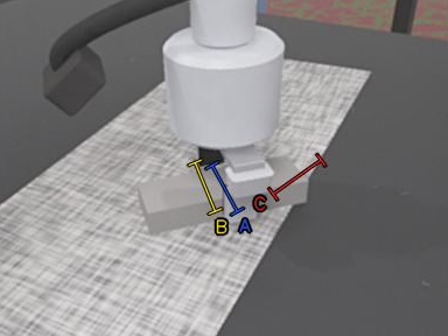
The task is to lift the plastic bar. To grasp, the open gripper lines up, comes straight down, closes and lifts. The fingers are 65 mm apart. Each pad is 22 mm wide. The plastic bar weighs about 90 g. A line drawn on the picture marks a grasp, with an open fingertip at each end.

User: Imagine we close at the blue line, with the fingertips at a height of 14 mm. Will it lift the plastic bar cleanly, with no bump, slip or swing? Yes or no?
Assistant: Yes
